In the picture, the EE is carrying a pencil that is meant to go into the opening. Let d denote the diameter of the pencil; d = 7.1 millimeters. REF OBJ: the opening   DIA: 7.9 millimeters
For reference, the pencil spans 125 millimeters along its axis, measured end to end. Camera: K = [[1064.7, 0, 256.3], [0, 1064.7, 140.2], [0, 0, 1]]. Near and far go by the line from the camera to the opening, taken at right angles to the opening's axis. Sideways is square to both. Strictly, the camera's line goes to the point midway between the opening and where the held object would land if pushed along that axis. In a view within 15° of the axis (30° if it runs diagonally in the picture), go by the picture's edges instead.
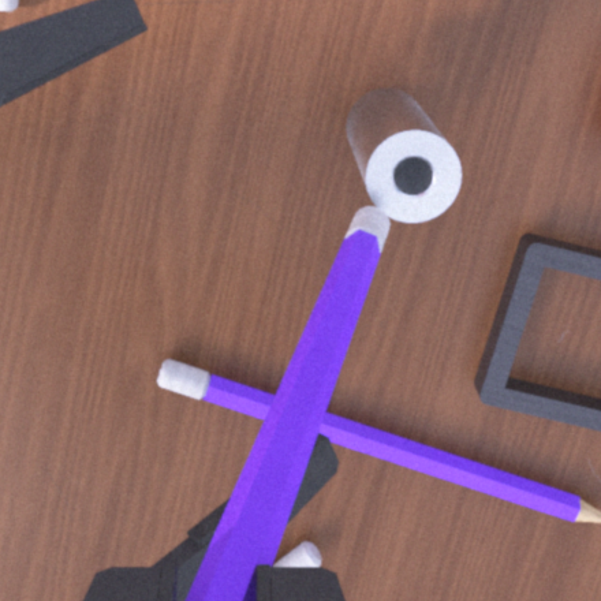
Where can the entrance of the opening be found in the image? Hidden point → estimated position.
(413,177)
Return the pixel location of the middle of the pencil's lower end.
(372,221)
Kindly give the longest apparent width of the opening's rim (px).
40
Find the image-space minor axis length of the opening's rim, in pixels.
38
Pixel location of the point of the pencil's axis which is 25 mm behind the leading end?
(351,275)
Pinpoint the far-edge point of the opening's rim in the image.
(421,194)
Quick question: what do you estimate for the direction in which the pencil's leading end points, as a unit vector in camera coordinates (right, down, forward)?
[0.25, -0.30, 0.92]
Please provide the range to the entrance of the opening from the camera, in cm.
21.3 cm
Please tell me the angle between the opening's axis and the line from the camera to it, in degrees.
17
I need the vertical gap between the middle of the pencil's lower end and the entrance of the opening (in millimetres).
5
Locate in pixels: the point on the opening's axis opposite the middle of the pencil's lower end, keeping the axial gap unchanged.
(417,183)
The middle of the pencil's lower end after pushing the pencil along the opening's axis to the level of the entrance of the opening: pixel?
(369,214)
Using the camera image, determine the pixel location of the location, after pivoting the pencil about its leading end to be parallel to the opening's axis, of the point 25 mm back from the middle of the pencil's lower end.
(387,264)
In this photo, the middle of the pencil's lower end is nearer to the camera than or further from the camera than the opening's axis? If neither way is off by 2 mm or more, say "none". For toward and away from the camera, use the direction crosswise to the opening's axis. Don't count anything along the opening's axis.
Further
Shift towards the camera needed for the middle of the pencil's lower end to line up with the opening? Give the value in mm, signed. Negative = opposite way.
3
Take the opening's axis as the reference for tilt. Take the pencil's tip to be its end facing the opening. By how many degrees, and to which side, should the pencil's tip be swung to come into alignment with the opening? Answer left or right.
15 degrees, left
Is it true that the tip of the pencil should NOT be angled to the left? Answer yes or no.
no
